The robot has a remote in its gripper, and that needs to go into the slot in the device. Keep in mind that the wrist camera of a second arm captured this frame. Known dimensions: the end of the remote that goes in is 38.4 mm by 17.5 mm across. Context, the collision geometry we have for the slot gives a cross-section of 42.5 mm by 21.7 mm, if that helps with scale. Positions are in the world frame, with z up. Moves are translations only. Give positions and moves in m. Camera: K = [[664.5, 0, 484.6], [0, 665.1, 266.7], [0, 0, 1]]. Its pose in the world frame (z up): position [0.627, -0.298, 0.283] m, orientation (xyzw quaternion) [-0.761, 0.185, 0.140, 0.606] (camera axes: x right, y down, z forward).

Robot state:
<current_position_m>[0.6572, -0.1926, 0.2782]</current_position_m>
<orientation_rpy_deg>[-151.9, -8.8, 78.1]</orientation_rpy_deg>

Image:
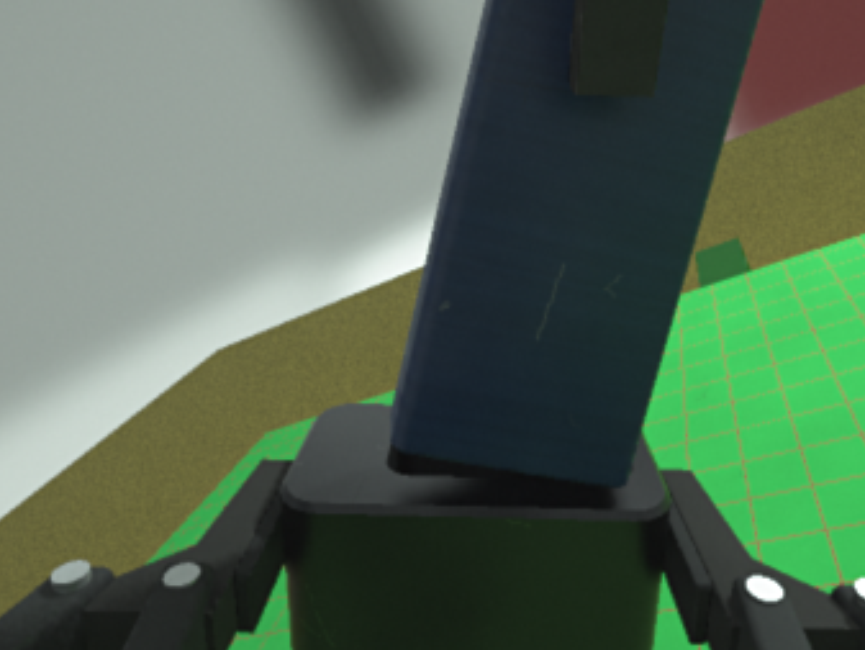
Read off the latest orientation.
[-151.9, -8.8, 78.1]
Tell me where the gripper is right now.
[0.6572, -0.1926, 0.2782]
